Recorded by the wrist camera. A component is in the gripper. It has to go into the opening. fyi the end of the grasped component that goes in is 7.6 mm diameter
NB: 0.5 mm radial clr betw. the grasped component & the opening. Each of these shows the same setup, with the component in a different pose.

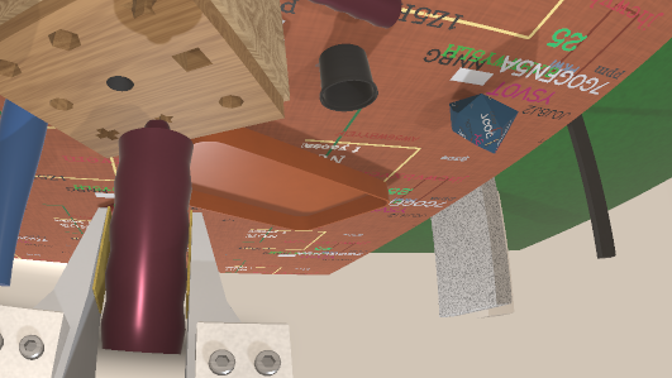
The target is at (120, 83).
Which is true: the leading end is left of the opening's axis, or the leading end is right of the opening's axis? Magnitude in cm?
1.24 cm right

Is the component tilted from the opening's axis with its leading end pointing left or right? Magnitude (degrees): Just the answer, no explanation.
0°

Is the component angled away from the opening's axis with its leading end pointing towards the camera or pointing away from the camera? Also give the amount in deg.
0°

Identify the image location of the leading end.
(157, 124)

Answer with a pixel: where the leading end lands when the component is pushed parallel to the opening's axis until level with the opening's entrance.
(160, 83)

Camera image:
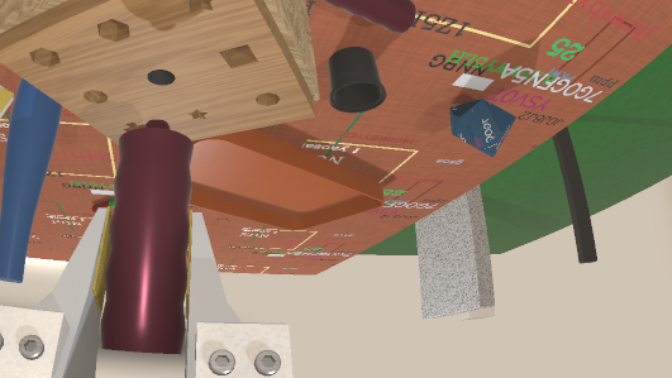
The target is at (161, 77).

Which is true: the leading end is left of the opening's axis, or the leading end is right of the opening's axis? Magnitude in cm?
0.00 cm

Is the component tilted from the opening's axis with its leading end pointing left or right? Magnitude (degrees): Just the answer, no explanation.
0°

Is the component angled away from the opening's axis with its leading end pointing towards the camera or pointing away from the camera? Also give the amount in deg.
0°

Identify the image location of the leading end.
(157, 124)

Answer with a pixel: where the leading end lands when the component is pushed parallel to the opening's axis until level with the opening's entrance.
(161, 77)

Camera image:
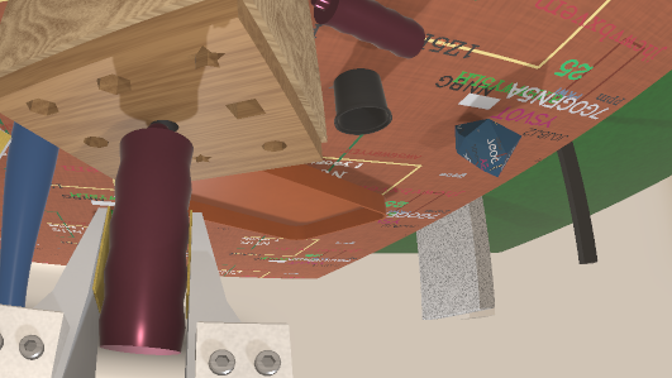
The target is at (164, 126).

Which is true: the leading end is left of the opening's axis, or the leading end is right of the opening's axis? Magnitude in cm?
0.17 cm left

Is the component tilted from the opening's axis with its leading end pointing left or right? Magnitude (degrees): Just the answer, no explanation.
1° right

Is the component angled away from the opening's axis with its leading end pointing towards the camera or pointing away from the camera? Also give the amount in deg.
6° away

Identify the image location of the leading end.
(158, 129)

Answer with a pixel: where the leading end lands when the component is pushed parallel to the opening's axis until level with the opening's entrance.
(158, 127)

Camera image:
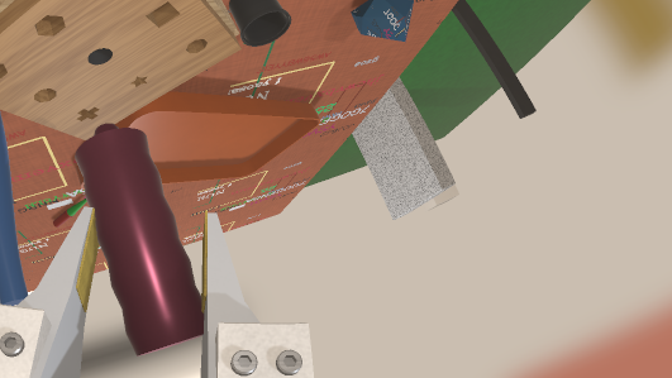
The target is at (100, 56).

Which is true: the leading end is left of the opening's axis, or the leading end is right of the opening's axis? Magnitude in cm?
0.51 cm left

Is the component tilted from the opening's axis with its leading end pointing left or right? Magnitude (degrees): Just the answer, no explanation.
0°

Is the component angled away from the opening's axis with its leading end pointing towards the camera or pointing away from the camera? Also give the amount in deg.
2° away

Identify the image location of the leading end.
(105, 129)

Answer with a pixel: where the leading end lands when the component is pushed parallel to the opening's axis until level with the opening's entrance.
(82, 51)

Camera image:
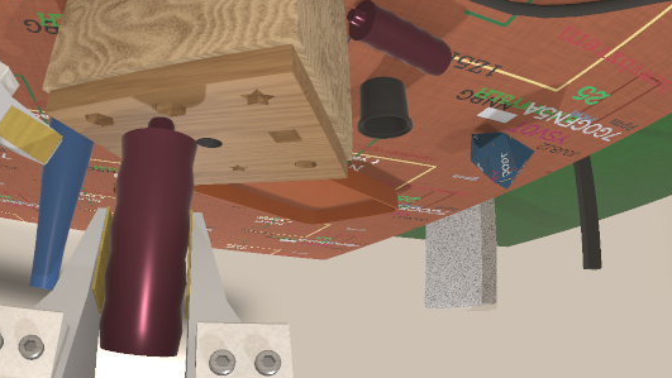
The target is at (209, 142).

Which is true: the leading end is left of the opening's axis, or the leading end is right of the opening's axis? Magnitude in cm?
1.50 cm left

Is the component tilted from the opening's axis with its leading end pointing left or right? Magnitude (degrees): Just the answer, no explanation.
2° left

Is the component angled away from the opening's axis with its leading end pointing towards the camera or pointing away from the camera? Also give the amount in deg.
0°

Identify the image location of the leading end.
(161, 121)

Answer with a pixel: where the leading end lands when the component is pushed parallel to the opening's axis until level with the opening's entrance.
(162, 113)

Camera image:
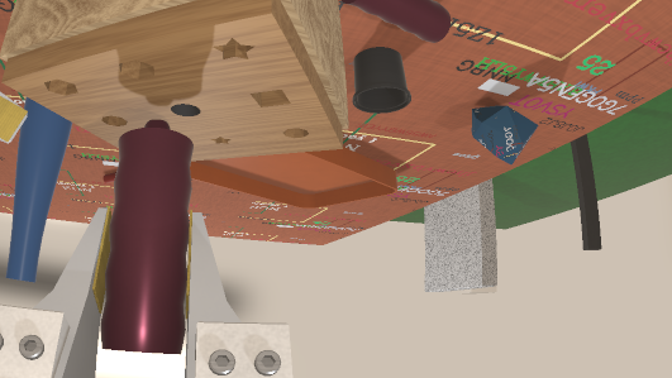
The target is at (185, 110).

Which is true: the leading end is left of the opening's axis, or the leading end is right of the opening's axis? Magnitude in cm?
0.76 cm left

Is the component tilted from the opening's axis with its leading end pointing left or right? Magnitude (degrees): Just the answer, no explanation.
2° left

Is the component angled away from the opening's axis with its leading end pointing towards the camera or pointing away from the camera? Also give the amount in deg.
6° away

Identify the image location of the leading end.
(157, 124)

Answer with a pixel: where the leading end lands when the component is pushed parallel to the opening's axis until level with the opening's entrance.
(159, 111)

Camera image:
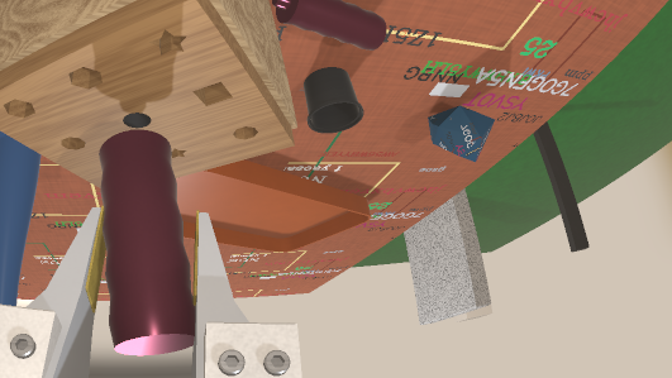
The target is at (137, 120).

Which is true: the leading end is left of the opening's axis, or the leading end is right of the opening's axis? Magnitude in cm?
0.10 cm left

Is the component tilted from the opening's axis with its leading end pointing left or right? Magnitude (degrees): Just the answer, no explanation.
5° left

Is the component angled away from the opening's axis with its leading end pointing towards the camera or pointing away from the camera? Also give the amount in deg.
10° away

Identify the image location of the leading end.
(133, 136)

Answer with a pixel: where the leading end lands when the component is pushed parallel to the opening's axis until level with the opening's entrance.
(133, 122)

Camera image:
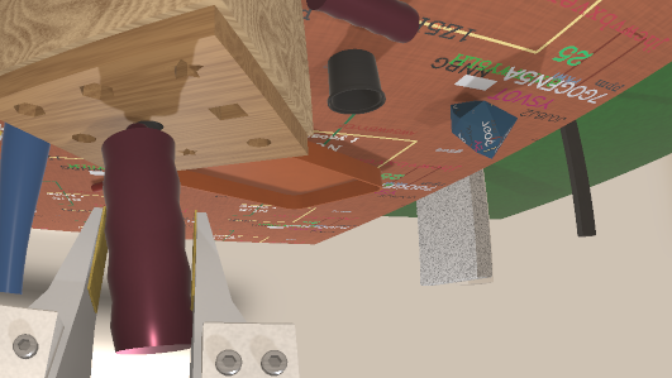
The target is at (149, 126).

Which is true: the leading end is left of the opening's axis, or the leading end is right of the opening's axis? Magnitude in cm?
0.36 cm left

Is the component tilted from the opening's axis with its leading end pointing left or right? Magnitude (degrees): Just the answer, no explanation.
8° left

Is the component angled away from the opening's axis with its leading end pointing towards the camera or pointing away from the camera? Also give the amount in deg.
12° away

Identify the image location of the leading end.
(136, 129)

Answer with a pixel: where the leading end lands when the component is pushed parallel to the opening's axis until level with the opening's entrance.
(137, 123)
